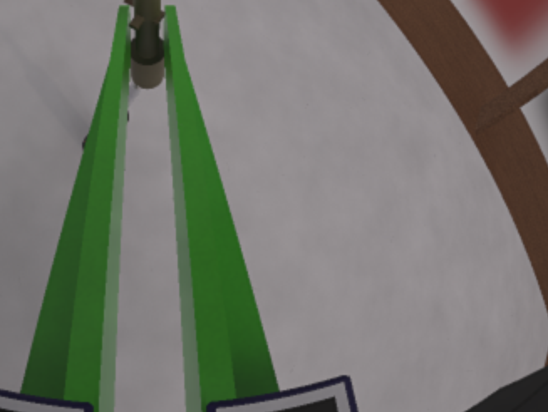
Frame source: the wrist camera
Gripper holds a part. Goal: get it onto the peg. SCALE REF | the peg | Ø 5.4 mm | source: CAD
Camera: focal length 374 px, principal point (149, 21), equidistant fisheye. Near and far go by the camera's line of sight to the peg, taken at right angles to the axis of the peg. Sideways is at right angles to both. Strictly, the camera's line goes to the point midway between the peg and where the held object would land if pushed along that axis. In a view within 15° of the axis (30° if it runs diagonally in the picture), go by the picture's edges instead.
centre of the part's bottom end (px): (147, 74)
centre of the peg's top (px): (138, 83)
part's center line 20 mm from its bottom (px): (147, 48)
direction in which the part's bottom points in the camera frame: [0.00, 0.56, 0.83]
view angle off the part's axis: 25.8°
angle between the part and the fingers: 61.7°
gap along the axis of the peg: 12 mm
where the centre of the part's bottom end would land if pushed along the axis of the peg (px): (137, 88)
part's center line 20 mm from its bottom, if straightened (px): (167, 46)
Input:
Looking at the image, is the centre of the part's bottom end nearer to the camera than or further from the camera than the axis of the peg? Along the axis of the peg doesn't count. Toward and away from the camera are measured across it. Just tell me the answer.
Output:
nearer
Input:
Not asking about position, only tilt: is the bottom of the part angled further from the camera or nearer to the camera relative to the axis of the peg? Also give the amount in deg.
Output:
15.2° further
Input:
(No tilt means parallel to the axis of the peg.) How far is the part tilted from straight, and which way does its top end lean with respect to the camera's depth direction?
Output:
15.2 degrees, top end toward the camera
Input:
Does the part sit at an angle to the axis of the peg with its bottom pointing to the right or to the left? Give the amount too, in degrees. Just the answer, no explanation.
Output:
14.9° right
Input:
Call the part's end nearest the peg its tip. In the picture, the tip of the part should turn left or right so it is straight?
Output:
left
